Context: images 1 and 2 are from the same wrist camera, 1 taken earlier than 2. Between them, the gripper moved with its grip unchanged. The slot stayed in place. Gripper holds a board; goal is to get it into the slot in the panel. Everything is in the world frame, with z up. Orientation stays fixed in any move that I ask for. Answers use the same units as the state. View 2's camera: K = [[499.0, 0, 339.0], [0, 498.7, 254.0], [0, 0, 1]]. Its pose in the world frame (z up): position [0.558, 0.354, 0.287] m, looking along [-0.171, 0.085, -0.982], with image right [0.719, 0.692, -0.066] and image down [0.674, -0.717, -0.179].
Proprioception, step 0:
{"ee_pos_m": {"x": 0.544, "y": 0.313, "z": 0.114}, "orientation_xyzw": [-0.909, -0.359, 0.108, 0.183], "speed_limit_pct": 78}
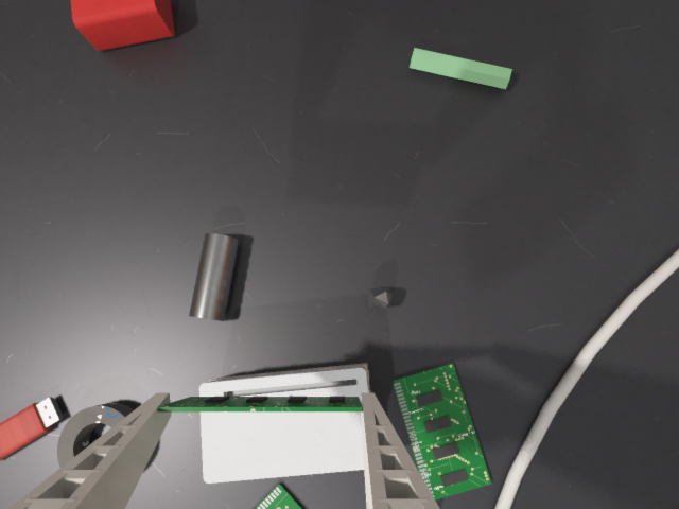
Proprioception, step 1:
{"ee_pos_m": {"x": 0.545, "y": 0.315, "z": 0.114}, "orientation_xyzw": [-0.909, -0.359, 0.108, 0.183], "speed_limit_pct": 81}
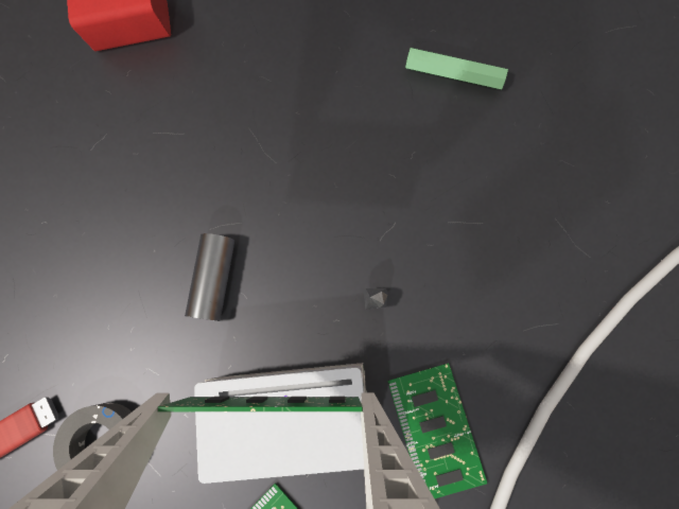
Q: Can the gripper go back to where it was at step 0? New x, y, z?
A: {"x": 0.544, "y": 0.313, "z": 0.114}
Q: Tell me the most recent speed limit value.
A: 81%
